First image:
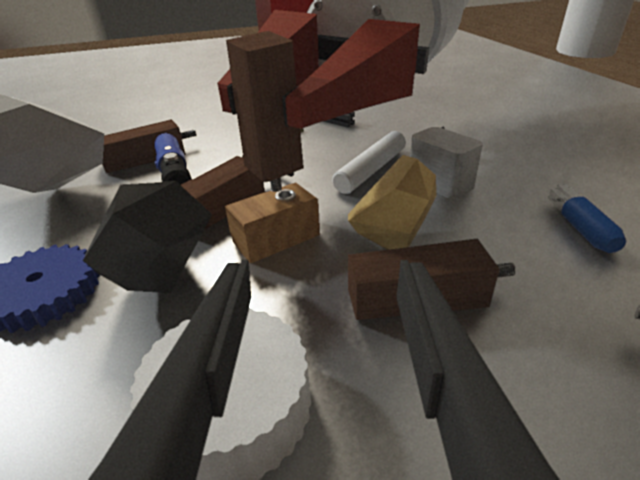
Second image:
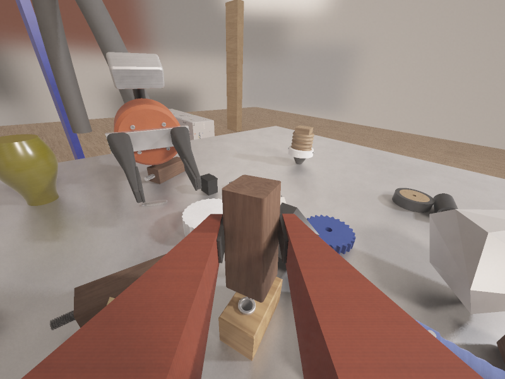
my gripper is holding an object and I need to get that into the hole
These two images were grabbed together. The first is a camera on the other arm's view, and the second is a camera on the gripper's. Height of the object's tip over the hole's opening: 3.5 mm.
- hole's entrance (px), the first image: x=285, y=194
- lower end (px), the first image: x=276, y=189
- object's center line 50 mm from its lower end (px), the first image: x=264, y=90
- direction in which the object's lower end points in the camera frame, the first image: [0.03, 0.76, 0.64]
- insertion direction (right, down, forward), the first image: [0.04, 0.81, 0.58]
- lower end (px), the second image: x=252, y=296
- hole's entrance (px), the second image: x=246, y=304
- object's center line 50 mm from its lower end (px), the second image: x=252, y=223
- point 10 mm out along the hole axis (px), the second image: x=247, y=293
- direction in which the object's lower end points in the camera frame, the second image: [0.00, 0.91, 0.41]
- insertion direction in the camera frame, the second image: [-0.04, 0.88, 0.47]
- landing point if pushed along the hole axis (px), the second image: x=252, y=299
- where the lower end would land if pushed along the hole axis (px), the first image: x=277, y=195

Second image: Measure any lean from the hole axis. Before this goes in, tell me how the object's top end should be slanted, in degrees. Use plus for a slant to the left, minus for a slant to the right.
-3°

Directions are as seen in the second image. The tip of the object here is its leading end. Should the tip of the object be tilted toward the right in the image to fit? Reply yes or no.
no

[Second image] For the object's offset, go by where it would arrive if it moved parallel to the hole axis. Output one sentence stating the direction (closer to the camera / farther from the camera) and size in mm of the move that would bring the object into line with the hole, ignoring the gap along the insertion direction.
Move it 3.0 mm closer to the camera.

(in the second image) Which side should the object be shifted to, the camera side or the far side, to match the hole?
The camera side, 3.0 mm.

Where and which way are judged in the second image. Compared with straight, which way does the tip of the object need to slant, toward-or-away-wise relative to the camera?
Away from the camera

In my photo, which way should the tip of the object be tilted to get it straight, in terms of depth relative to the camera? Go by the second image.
Away from the camera

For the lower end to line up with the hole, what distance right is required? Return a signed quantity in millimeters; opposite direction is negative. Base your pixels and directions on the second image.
-3.0

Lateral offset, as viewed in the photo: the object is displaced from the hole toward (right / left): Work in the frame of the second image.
Right
